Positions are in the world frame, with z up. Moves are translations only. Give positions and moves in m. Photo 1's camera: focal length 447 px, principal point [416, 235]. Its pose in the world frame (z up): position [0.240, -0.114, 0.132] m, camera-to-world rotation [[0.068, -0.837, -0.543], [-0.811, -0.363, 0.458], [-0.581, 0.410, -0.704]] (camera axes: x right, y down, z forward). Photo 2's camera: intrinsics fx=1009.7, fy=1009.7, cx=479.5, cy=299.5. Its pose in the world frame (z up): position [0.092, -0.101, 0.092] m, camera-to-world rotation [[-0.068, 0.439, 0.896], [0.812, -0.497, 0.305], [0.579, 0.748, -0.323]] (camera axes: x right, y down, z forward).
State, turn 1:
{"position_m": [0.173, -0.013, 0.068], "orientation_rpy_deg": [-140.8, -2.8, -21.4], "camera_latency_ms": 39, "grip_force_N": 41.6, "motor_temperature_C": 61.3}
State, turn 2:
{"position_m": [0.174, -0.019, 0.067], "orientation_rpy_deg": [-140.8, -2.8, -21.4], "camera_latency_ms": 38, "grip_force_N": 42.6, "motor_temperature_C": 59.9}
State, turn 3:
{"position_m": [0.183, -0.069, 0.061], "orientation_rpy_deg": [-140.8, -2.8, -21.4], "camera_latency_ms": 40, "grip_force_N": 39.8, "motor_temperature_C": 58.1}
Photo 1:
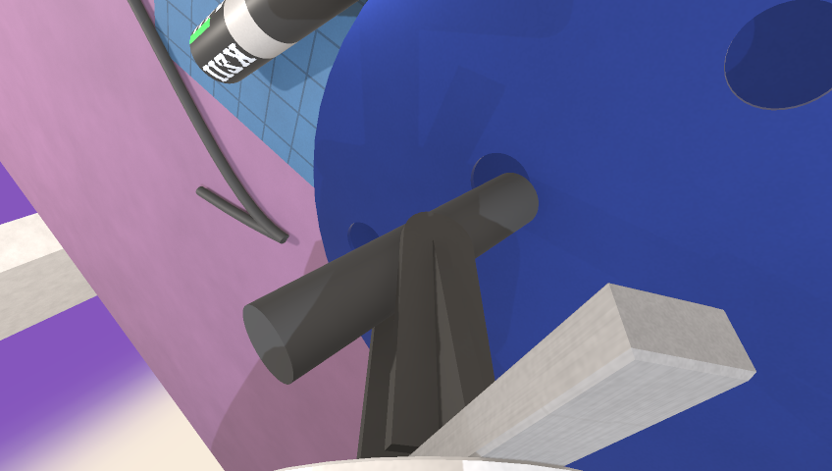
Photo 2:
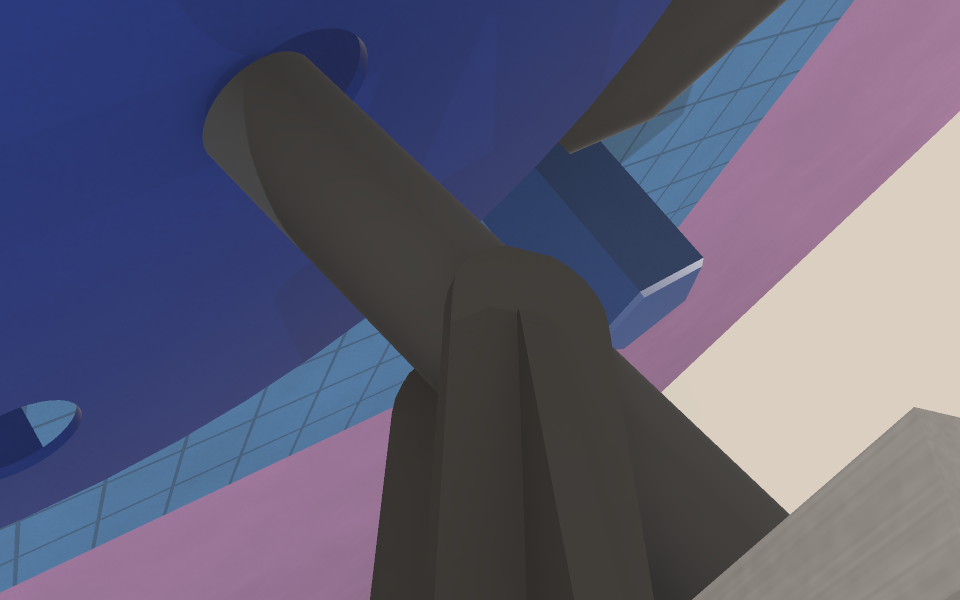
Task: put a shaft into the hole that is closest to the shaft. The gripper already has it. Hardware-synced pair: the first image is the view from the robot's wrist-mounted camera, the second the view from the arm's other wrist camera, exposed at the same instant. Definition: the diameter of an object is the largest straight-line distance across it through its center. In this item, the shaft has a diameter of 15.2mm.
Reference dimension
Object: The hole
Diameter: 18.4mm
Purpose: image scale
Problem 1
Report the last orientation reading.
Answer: [-140.8, -2.8, -21.4]
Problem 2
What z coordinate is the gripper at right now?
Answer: 0.061
